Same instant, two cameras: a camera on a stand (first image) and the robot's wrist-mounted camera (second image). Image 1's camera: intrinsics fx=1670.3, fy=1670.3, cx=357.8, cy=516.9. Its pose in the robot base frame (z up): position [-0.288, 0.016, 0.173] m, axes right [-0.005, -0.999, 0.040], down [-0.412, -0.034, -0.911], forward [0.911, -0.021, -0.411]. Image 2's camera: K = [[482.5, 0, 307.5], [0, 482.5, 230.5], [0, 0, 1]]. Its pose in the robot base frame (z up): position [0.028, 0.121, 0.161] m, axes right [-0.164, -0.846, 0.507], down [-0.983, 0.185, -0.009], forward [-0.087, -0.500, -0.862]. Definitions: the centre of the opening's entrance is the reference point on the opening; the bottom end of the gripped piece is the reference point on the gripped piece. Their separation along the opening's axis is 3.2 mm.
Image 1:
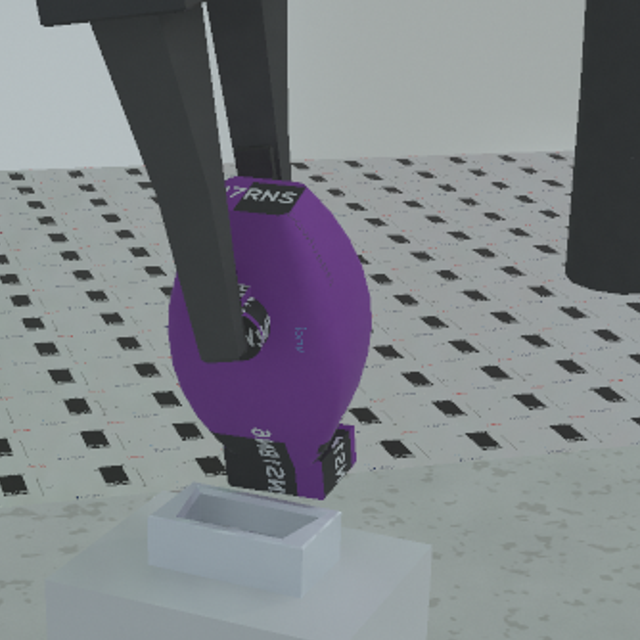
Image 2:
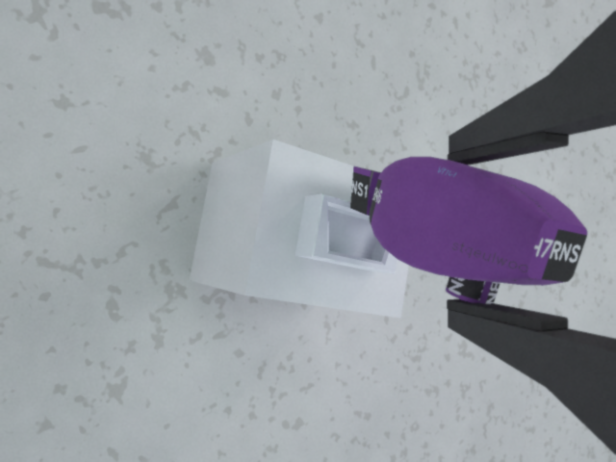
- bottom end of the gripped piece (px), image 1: [286, 475]
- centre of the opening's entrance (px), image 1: [245, 513]
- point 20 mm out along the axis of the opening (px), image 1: [246, 417]
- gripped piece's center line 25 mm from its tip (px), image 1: [276, 372]
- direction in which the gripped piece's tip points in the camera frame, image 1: [0.06, 0.77, 0.63]
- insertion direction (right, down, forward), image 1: [-0.04, 0.91, 0.41]
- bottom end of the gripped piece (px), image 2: [380, 192]
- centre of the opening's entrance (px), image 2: [361, 235]
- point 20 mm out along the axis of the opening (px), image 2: [404, 235]
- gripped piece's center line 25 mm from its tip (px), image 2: [433, 210]
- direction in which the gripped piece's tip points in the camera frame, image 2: [-0.45, -0.26, 0.85]
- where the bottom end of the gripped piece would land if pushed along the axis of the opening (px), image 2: [373, 193]
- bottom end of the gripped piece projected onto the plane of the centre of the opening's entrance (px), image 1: [286, 489]

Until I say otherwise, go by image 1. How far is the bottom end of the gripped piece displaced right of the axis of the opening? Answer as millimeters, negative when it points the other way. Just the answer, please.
8

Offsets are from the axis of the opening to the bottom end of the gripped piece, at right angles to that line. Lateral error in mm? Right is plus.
8 mm

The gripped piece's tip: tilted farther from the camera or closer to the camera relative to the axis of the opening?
farther

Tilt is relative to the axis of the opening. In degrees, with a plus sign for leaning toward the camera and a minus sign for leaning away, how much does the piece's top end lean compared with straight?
+15°

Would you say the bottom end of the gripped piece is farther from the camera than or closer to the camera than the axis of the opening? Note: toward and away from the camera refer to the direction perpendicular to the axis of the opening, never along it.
farther

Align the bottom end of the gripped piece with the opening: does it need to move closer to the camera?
yes

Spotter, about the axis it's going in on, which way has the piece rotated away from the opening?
Counterclockwise

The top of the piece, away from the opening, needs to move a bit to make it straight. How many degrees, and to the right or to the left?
6° to the right

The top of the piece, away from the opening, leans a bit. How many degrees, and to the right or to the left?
6° to the left

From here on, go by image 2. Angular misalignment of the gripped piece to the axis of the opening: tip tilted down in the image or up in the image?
up

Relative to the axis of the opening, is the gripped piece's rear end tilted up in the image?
no
